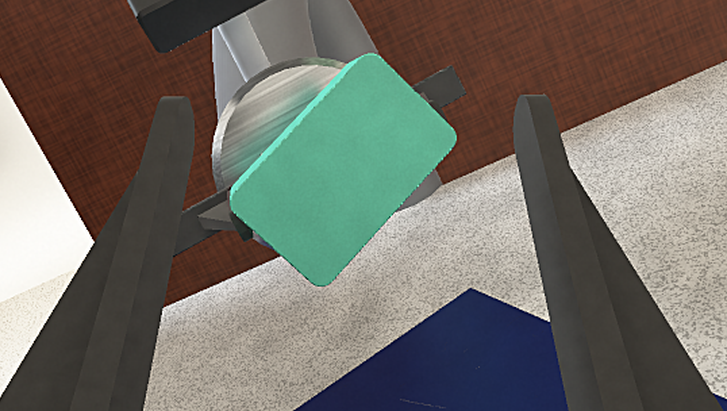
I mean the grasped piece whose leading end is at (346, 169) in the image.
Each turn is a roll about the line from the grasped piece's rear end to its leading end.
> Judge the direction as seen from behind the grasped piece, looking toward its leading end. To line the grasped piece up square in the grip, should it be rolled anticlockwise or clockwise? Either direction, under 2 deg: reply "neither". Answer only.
anticlockwise
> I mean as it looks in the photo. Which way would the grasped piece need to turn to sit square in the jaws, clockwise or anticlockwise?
clockwise
